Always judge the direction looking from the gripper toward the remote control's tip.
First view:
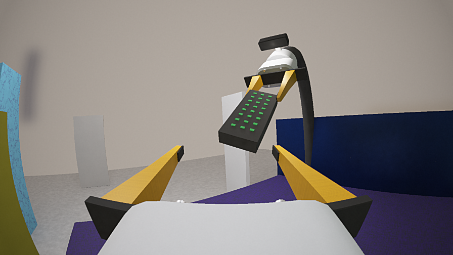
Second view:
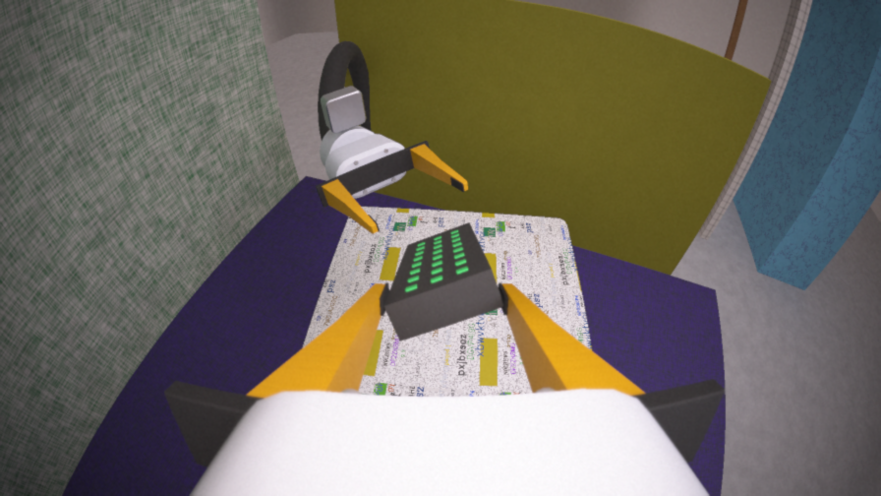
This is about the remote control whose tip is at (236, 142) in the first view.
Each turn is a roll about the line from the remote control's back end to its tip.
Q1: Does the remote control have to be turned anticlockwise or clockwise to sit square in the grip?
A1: Clockwise
